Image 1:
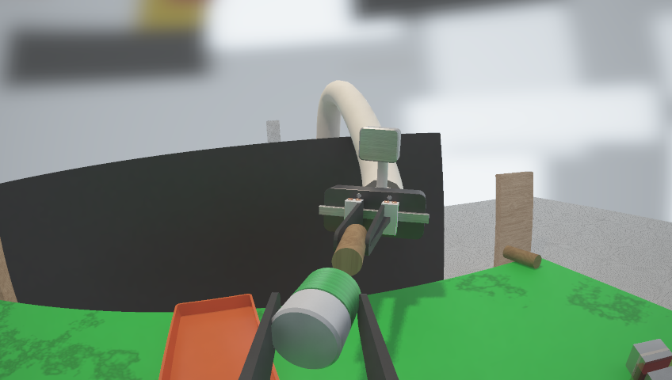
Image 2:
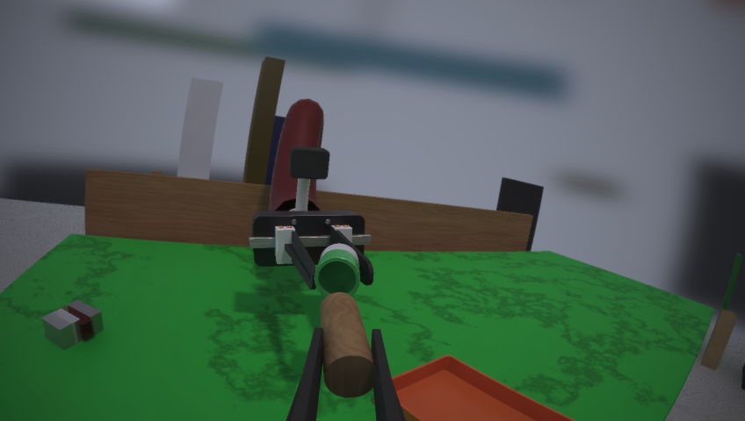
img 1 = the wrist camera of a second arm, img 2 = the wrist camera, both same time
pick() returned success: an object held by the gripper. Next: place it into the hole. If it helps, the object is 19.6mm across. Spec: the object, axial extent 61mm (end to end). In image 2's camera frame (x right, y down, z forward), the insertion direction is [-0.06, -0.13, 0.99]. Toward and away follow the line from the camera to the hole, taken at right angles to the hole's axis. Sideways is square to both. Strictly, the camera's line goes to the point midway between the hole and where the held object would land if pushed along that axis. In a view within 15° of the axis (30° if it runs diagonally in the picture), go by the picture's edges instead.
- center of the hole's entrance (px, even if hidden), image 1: (331, 294)
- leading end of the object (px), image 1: (346, 262)
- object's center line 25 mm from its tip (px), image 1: (351, 249)
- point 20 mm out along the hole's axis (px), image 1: (341, 278)
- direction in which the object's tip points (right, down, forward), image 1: [-0.16, 0.14, -0.98]
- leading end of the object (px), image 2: (339, 309)
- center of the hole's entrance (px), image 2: (337, 279)
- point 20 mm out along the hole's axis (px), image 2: (335, 290)
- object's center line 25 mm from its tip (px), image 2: (342, 332)
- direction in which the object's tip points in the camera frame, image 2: [-0.16, -0.14, 0.98]
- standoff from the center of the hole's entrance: 46 mm
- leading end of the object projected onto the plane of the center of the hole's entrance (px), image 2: (341, 280)
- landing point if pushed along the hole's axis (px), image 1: (326, 295)

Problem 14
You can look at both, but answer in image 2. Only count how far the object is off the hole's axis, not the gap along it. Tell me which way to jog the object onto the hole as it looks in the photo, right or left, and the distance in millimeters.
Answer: Left, 3 millimeters

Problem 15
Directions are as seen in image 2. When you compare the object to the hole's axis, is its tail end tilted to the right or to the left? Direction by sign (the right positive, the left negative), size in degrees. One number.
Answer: 6

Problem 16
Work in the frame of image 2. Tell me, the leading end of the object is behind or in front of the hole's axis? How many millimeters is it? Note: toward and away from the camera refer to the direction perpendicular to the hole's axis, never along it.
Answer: 0 mm

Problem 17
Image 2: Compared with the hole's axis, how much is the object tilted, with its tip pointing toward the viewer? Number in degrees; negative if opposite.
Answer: 0
